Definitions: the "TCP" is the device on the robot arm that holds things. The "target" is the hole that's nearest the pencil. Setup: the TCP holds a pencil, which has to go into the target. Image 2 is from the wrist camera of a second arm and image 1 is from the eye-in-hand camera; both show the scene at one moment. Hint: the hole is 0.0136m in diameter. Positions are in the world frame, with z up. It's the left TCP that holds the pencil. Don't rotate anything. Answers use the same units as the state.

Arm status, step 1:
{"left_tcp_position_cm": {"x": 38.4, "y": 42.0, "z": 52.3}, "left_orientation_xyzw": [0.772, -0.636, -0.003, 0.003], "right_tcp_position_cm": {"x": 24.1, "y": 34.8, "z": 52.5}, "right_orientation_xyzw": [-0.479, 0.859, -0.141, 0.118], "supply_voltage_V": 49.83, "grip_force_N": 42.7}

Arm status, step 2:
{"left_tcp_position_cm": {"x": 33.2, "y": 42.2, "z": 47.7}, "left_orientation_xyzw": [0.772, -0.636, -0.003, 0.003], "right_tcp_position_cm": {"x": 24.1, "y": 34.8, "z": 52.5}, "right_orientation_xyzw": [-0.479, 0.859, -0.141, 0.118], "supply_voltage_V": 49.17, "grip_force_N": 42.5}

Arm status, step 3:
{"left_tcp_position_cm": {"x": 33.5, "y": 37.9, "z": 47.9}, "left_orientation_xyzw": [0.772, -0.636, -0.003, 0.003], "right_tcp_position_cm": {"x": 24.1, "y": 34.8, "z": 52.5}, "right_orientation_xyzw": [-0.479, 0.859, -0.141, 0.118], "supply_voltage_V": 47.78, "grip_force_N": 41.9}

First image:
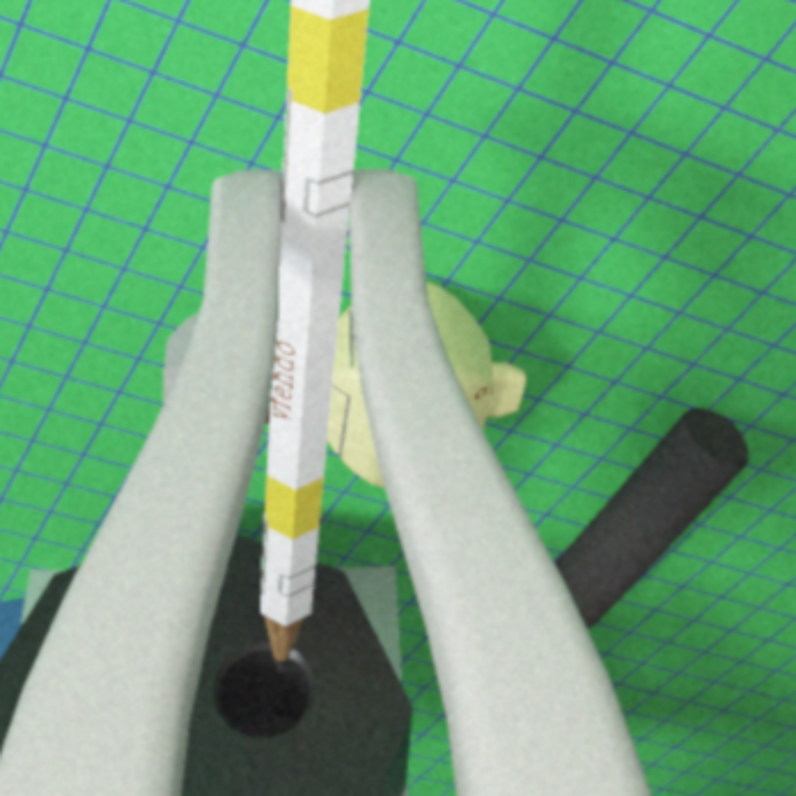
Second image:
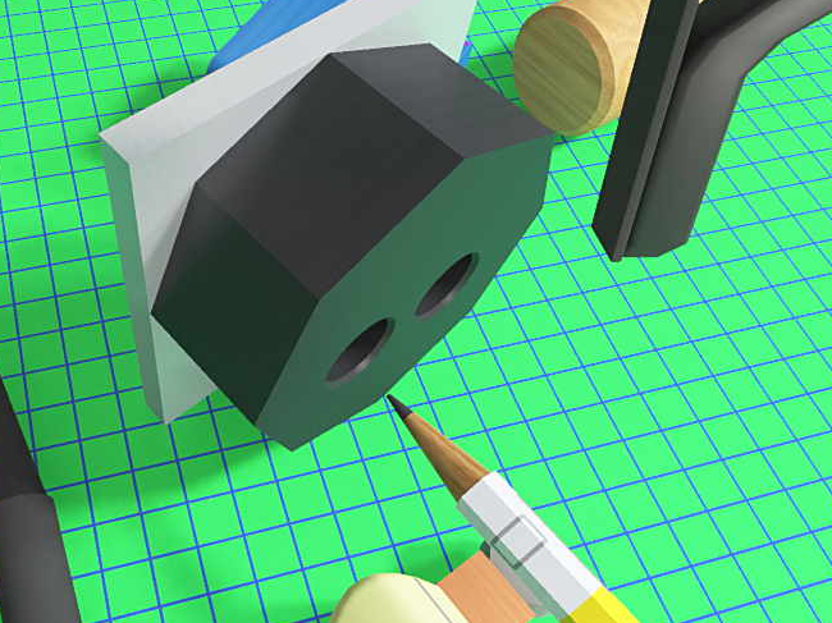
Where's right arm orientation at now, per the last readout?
[-0.479, 0.859, -0.141, 0.118]
